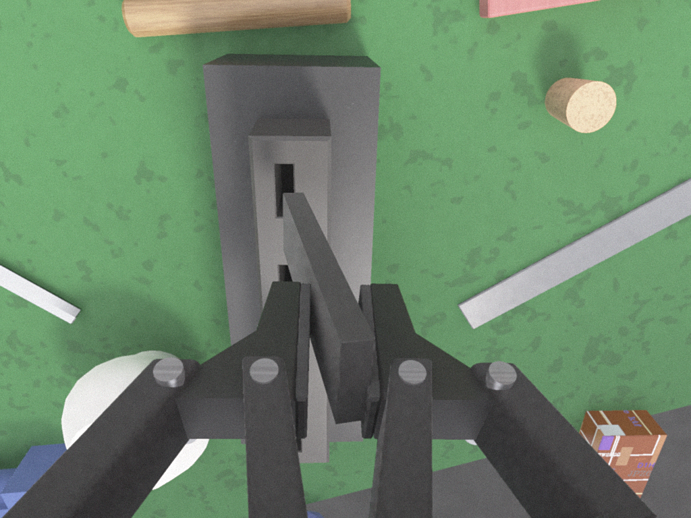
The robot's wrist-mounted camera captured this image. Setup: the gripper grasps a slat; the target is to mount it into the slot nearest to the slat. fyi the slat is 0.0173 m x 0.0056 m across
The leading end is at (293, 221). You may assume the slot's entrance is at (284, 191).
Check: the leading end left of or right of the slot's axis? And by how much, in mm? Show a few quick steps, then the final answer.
Leading end at (293, 221), slot at (284, 191)
Gap along the axis ≈ 21.1 mm
Pushed straight in, it lands at (296, 196)
Its miss has a component of 12.0 px right
Scale that way ≈ 3.14 px/mm
Offset = 12.0 / 3.14 = 3.8 mm
Final answer: right, 3.8 mm

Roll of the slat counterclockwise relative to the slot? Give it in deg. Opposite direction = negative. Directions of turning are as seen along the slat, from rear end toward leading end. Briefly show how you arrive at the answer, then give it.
Across its leading end, its midline runs from (283, 222) to (302, 221)
Matched to the slot, that would run from (283, 222) to (302, 220)
So it's rolled about 2° clockwise
Final answer: -2

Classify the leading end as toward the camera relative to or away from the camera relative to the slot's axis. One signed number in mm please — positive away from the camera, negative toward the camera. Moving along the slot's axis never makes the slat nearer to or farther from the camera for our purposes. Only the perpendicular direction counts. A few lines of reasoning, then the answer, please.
Leading end at (293, 221), slot at (284, 191)
Gap along the axis ≈ 21.1 mm
Pushed straight in, it lands at (296, 196)
Its miss has a component of 3.4 px away from the camera
Scale that way ≈ 2.96 px/mm
Offset = 3.4 / 2.96 = 1.1 mm
Final answer: 1.1
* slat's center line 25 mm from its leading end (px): (308, 261)
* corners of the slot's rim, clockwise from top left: (274, 164), (293, 164), (294, 217), (276, 217)
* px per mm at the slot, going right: 3.2
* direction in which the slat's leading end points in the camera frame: [-0.24, -0.45, 0.86]
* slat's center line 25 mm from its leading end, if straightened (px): (288, 260)
